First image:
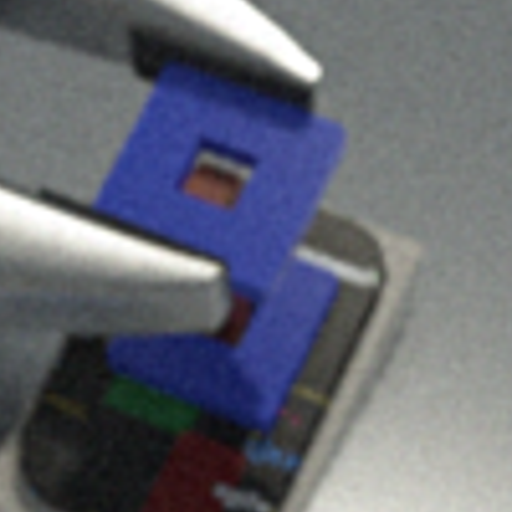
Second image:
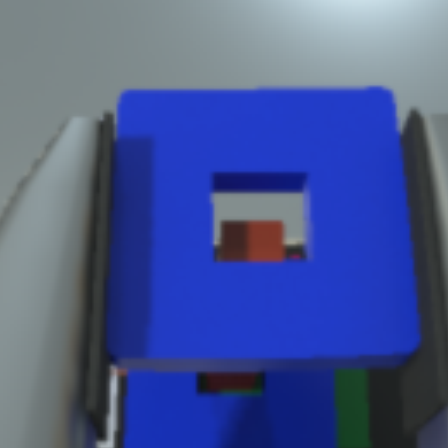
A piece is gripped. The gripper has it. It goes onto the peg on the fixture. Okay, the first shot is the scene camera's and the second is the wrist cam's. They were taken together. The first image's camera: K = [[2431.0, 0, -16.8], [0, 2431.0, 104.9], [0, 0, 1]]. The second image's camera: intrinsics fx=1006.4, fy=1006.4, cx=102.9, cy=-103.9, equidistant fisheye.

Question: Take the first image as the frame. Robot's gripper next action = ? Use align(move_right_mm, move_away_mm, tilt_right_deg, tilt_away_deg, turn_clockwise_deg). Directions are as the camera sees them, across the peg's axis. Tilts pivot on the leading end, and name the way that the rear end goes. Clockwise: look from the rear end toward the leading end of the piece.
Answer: align(-1.0, 1.2, 0, 0, 0)
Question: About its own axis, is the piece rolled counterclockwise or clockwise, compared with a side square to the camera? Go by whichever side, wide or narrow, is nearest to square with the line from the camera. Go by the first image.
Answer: clockwise
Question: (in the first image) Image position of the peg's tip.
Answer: x=211, y=183
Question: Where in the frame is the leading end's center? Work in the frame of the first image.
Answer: x=218, y=189
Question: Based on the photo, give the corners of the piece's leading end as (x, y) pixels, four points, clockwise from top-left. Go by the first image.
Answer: x=170, y=77, x=349, y=144, x=269, y=307, x=86, y=235
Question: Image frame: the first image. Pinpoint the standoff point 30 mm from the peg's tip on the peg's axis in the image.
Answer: x=202, y=83
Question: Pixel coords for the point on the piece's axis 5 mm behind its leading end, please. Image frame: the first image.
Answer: x=217, y=173
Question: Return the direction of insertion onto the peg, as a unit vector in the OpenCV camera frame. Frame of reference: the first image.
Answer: [0.12, 0.50, 0.86]
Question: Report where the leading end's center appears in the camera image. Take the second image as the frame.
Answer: x=258, y=235
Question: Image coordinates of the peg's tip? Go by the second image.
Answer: x=253, y=248
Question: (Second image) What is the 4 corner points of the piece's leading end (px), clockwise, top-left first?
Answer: x=121, y=112, x=385, y=109, x=409, y=366, x=108, y=371
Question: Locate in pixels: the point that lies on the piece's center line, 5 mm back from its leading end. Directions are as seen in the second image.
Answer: x=261, y=216
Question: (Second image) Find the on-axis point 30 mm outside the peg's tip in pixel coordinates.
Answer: x=277, y=109
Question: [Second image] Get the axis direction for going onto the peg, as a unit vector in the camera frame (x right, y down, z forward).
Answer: [0.06, 0.66, 0.75]
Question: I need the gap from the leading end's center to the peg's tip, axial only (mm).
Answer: 0.2
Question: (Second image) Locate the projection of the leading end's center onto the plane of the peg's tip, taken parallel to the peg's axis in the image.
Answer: x=258, y=235
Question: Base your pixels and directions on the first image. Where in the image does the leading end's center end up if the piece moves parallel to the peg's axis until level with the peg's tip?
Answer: x=218, y=190
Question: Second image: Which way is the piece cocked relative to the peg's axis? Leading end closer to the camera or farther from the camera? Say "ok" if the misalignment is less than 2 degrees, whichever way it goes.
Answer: ok
